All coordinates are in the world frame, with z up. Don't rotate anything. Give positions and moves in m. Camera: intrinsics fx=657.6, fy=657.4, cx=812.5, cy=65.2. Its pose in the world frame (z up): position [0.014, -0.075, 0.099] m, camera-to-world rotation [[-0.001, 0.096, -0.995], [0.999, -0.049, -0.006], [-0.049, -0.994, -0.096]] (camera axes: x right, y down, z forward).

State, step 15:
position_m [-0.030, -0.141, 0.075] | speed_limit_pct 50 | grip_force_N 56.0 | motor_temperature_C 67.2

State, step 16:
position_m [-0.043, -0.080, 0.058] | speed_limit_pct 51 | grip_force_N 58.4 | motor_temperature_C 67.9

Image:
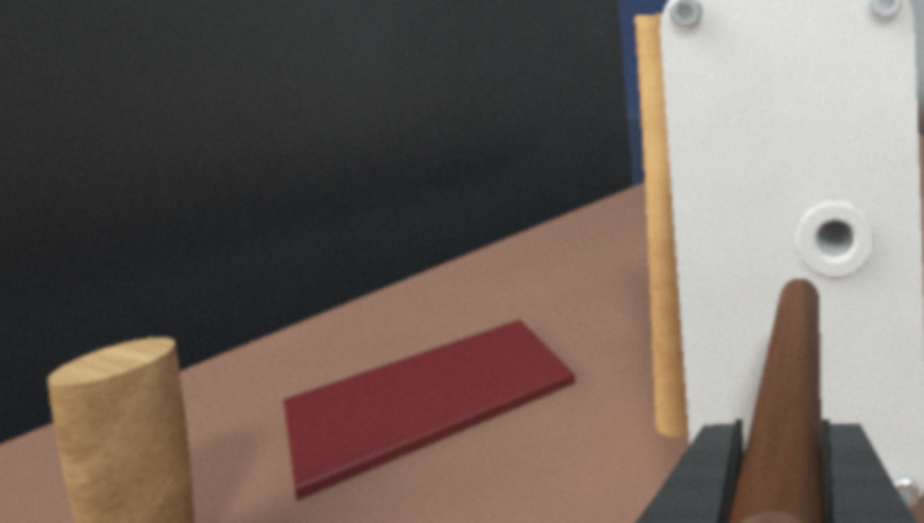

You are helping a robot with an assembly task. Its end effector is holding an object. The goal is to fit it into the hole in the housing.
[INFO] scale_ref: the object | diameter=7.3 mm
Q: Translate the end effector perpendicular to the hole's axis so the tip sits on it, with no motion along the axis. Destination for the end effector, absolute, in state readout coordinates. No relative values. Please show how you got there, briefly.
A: Now at [-0.043, -0.080, 0.058]
Move by [0.000, 0.007, 0.005]
x: -0.043 + 0.000 = -0.043
y: -0.080 + 0.007 = -0.073
z: 0.058 + 0.005 = 0.063
Final answer: [-0.043, -0.073, 0.063]
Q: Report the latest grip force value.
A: 58.4 N
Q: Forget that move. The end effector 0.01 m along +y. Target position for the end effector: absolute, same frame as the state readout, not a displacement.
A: [-0.043, -0.070, 0.058]
